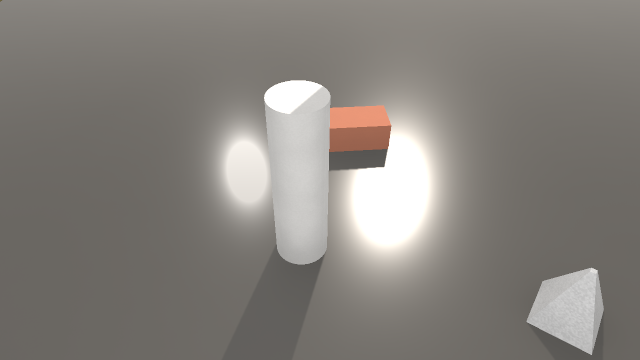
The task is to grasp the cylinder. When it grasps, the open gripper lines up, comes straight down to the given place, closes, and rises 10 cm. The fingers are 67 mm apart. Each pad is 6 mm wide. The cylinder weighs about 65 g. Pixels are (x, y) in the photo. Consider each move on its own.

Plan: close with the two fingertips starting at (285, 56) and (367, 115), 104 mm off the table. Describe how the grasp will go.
The fingers miss it, and close on air.

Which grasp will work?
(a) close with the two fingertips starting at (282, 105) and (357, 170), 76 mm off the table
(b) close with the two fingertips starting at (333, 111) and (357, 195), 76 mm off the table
(a)

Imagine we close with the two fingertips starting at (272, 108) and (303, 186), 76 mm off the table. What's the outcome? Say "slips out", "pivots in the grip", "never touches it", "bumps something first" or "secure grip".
secure grip

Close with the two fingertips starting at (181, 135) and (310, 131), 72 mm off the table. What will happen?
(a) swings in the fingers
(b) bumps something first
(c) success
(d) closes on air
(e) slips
b

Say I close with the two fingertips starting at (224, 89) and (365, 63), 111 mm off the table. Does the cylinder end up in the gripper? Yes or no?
No

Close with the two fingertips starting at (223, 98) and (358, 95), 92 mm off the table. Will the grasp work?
No.
